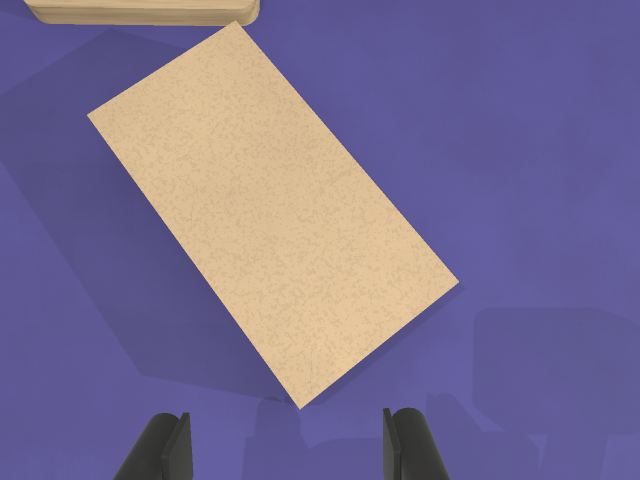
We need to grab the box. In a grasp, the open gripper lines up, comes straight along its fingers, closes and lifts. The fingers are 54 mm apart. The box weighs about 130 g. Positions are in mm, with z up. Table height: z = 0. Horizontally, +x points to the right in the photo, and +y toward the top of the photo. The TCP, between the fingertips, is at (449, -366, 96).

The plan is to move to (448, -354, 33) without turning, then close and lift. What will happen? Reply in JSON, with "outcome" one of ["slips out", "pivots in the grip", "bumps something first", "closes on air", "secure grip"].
{"outcome": "slips out"}
